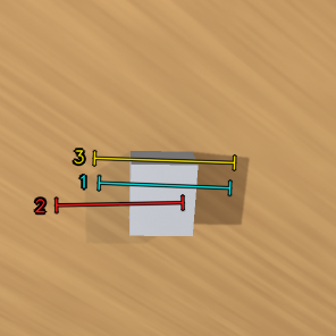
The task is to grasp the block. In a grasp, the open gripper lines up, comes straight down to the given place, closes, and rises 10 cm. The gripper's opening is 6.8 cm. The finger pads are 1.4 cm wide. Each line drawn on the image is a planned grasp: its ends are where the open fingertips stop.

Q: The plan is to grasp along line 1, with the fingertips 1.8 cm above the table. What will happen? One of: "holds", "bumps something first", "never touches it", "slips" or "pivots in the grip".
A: holds
